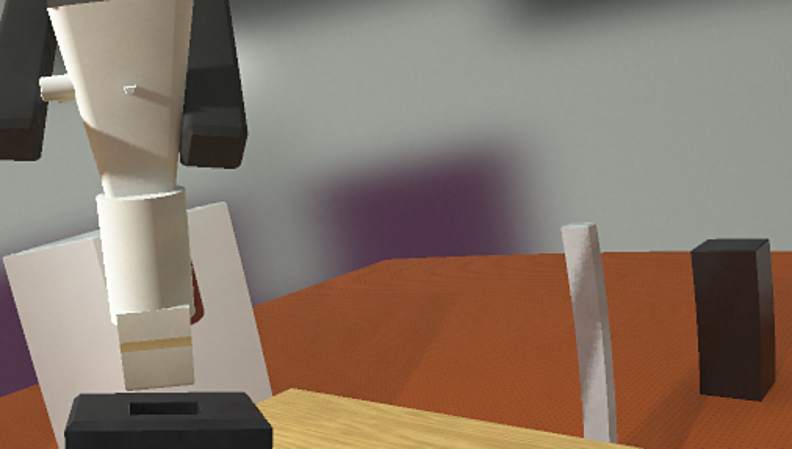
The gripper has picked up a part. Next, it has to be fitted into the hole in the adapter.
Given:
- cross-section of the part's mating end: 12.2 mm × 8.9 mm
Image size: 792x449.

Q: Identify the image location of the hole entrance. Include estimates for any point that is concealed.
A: (165, 407)
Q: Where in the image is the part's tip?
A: (159, 376)
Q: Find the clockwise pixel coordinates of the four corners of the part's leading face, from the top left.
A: (126, 368), (189, 362), (193, 384), (127, 391)
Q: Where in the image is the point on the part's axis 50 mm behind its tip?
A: (130, 96)
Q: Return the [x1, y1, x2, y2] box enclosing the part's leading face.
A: [126, 362, 193, 391]
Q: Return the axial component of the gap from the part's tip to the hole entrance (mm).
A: 6.8 mm
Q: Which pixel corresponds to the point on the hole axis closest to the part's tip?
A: (165, 372)
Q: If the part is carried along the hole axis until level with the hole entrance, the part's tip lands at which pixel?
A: (159, 413)
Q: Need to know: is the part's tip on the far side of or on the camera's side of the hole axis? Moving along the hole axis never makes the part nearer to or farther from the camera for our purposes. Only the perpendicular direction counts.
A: camera's side
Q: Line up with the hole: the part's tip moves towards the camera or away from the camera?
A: away
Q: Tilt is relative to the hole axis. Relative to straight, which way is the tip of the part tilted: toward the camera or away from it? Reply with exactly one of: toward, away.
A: away
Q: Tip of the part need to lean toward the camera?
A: Yes
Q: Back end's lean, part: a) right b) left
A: b
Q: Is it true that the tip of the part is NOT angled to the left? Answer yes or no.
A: yes
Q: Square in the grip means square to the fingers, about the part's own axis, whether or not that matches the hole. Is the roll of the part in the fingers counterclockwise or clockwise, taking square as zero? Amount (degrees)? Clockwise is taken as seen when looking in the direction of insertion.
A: 0°
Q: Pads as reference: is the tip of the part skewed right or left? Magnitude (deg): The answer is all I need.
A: right, 8°
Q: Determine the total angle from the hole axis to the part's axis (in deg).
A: 19°
